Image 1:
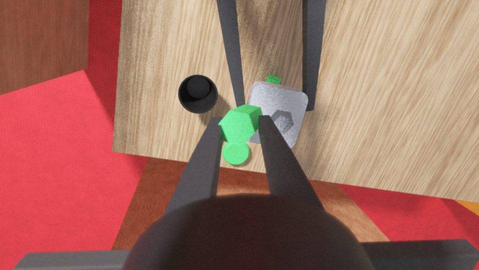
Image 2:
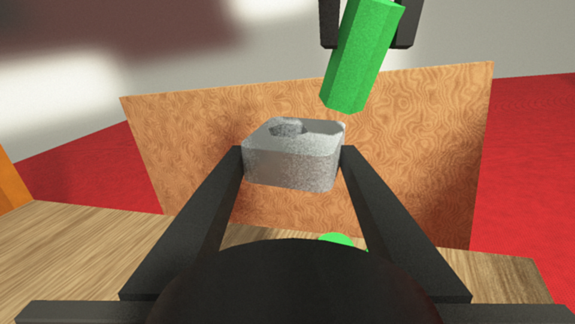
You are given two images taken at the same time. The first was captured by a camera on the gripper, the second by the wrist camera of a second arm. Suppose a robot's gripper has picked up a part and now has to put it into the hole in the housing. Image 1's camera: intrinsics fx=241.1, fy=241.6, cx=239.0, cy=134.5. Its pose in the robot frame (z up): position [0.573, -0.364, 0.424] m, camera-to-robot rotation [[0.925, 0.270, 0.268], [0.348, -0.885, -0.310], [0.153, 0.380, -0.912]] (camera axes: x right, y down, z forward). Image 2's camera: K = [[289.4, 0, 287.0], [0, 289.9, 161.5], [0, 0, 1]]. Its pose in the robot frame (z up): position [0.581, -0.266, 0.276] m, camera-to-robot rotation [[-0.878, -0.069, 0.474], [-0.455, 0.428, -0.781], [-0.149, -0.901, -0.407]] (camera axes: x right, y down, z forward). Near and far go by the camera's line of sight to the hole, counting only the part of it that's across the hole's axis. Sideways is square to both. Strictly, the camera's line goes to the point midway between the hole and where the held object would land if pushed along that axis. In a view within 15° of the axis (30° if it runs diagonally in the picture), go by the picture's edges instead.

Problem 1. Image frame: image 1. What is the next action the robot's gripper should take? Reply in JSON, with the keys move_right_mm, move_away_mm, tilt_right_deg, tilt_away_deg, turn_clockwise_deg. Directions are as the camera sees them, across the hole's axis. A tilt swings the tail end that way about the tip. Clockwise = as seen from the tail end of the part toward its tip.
{"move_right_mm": 22.6, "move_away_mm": 21.1, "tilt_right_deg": 10, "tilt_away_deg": 15, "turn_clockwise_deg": 1}
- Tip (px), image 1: (250, 117)
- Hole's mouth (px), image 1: (280, 122)
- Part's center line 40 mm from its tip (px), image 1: (239, 125)
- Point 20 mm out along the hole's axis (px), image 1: (285, 129)
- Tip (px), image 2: (340, 103)
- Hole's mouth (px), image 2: (287, 130)
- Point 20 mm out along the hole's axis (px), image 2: (287, 96)
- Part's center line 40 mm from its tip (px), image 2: (369, 21)
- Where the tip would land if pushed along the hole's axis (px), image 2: (338, 137)
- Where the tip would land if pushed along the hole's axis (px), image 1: (249, 111)
